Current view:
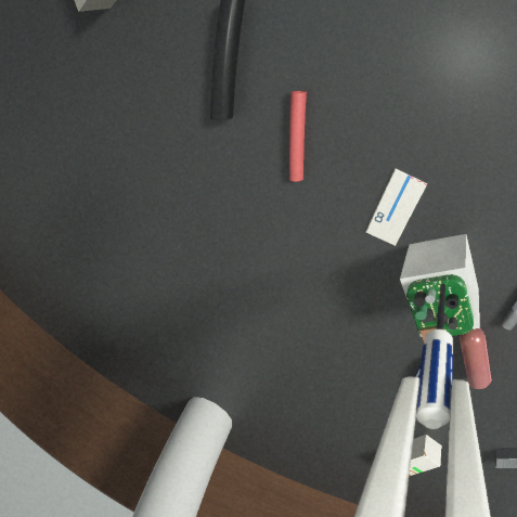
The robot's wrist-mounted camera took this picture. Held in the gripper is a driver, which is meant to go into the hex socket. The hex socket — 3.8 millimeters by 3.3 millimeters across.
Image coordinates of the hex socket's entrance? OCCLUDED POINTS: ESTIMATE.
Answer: [452, 303]
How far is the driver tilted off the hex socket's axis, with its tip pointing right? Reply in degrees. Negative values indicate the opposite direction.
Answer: -1
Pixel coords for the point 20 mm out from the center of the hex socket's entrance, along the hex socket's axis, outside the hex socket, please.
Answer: [450, 325]
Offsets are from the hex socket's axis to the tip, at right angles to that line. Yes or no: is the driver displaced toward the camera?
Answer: Yes
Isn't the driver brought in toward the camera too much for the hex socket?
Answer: Yes
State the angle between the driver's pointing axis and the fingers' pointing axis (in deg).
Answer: 1
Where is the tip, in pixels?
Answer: [443, 285]
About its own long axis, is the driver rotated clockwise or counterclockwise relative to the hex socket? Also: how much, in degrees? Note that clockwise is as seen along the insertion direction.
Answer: Hard to tell from this view: somewhere between 53° clockwise and 5° counterclockwise. A closer look or another angle would help.
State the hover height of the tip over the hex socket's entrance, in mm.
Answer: 11.9
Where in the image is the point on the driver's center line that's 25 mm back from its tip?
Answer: [440, 314]
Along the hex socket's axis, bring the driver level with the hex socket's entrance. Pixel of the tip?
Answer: [444, 273]
